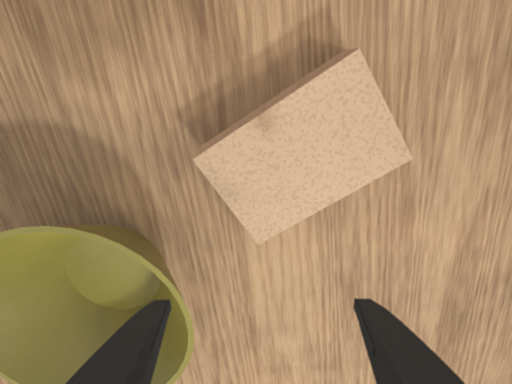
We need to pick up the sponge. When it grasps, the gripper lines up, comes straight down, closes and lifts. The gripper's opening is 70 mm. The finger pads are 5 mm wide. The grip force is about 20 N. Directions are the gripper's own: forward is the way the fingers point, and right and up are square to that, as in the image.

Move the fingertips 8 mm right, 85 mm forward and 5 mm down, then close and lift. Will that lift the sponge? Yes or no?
No

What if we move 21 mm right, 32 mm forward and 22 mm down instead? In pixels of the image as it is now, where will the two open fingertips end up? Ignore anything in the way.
[234, 291] and [374, 290]

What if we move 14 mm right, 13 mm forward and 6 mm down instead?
[212, 292] and [376, 291]

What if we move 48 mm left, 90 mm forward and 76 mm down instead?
[150, 296] and [243, 295]

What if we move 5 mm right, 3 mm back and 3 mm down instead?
[184, 314] and [369, 313]

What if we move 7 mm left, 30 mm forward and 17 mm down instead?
[176, 287] and [318, 286]

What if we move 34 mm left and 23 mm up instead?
[69, 254] and [265, 253]

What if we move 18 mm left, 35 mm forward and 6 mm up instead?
[151, 242] and [297, 240]

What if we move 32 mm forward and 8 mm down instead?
[189, 268] and [333, 267]
